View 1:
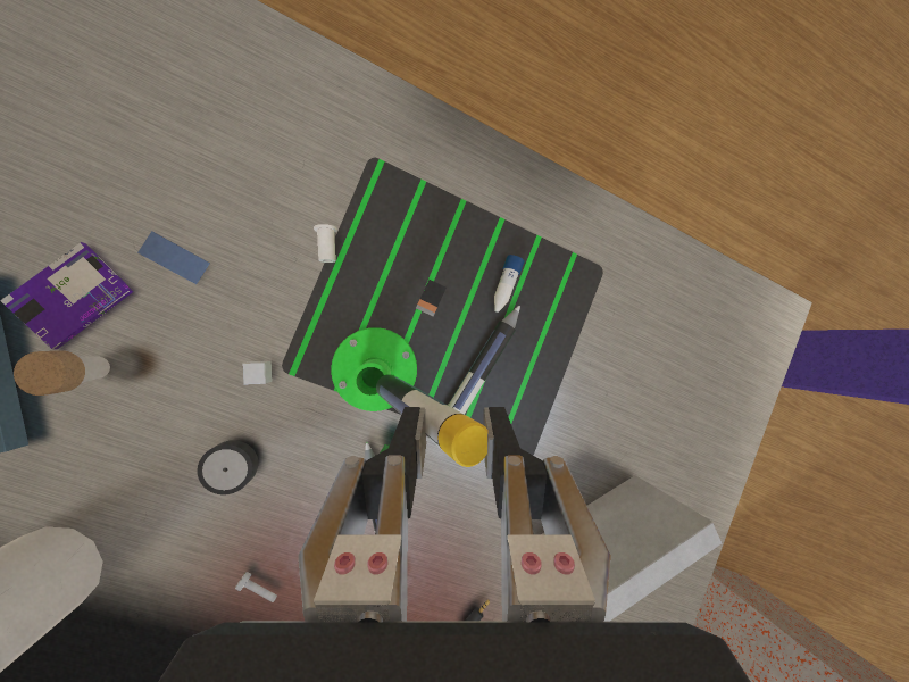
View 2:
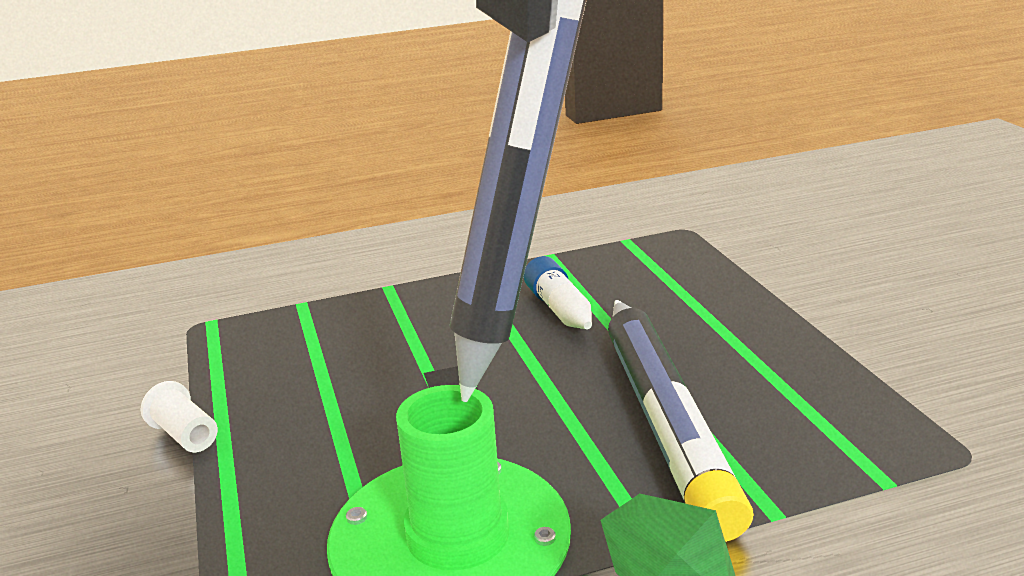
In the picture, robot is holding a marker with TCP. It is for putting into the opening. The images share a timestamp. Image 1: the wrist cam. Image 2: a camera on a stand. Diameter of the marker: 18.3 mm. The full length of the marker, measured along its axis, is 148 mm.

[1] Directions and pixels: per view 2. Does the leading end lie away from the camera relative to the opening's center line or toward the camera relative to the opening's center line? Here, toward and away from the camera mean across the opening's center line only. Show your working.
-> Leading end at (464, 400), opening at (444, 411)
Gap along the axis ≈ 0.4 mm
Pushed straight in, it lands at (464, 401)
Its miss has a component of 7.8 px away from the camera
Scale that way ≈ 1.86 px/mm
Offset = 7.8 / 1.86 = 4.2 mm
=> away

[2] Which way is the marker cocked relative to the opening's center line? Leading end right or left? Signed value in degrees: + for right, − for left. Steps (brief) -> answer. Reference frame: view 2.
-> Leading end at (464, 400)
50 mm back along its center line: (498, 245)
If it were straight, that would be at (450, 252)
The difference has a component of 49.0 px right
At about 3.5 px/mm, that's 49.0 / 3.5 = 14.0 mm
Its tail end leans asin(14.0 / 50) = 16° that way, so its leading end points left
=> -16

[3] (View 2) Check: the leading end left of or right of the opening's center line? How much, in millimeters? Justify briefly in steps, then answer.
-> Leading end at (464, 400), opening at (444, 411)
Gap along the axis ≈ 0.4 mm
Pushed straight in, it lands at (464, 401)
Its miss has a component of 20.8 px right
Scale that way ≈ 3.31 px/mm
Offset = 20.8 / 3.31 = 6.3 mm
=> right, 6.3 mm

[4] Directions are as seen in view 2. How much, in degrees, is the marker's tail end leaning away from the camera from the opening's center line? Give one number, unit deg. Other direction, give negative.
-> 8
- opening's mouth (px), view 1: (370, 381)
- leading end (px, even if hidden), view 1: (380, 381)
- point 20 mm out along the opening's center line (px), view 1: (368, 384)
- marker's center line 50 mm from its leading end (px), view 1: (399, 394)
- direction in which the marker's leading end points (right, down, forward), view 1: [-0.45, -0.07, 0.89]
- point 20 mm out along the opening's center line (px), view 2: (438, 354)
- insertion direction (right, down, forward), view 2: [0.06, 0.89, 0.45]
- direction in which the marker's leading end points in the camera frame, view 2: [-0.21, 0.93, 0.30]
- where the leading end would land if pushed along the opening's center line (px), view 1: (380, 380)

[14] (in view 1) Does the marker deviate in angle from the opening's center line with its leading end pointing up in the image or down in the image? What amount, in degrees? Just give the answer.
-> up, 3 degrees

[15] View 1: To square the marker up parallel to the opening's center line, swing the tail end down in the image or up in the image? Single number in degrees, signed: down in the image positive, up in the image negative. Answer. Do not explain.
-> -3
